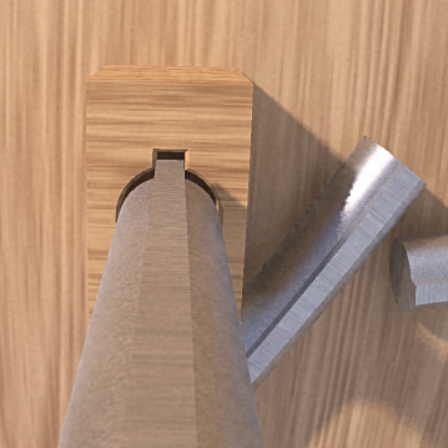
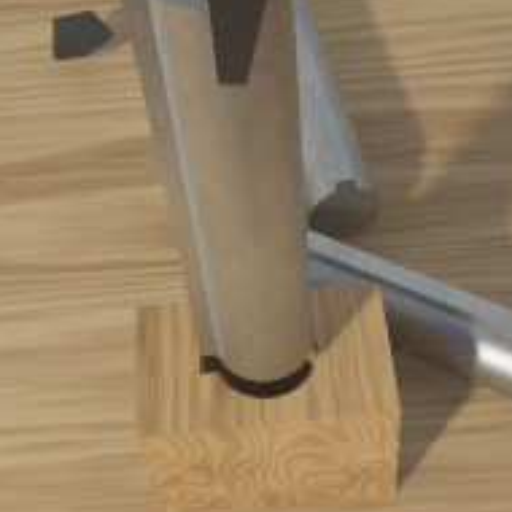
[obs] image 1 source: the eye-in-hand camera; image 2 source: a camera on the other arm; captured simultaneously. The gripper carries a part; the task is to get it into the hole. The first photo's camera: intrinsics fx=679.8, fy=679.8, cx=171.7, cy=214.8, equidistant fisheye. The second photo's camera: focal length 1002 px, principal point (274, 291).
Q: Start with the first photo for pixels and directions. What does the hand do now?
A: It's lined up and straight, so guide it straight in.
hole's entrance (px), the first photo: (169, 217)
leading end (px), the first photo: (168, 225)
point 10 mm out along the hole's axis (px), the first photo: (169, 228)
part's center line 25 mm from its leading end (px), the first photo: (167, 258)
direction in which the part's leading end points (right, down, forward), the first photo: [0.01, -0.30, 0.96]
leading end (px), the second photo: (264, 339)
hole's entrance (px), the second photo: (266, 353)
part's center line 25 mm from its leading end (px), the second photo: (257, 286)
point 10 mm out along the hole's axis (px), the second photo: (264, 333)
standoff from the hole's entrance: 0.0073 m
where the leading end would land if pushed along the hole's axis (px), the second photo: (266, 353)
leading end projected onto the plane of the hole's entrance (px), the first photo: (169, 217)
